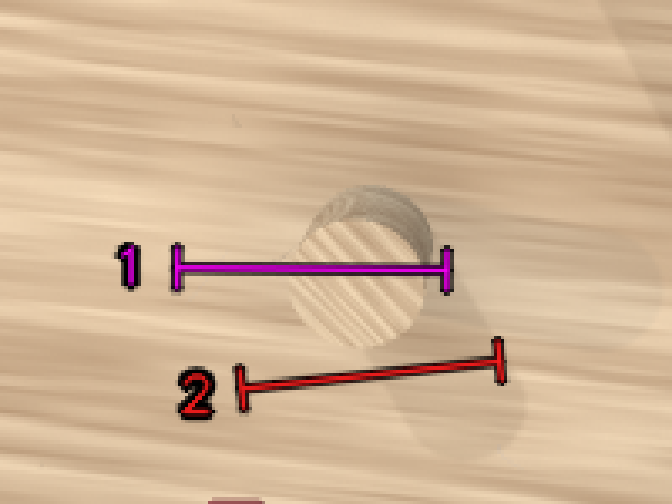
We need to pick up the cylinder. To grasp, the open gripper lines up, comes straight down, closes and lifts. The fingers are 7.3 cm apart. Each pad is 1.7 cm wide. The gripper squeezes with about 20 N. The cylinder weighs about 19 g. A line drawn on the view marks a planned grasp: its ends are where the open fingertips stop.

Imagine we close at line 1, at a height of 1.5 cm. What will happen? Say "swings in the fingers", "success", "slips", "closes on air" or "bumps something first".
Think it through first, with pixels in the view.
Open fingertips: [177, 268] and [446, 270]
Way in: clear.
The fingers overlap it by 1.7 cm from their tips.
Width at the pads: 3.4 cm
Once gripped, the pads press on it head-on.
Weight: about 19 g
Center of mass: [364, 264], 0.2 cm horizontally from the middle of where it's gripped
The pads can hold that.
Answer: success
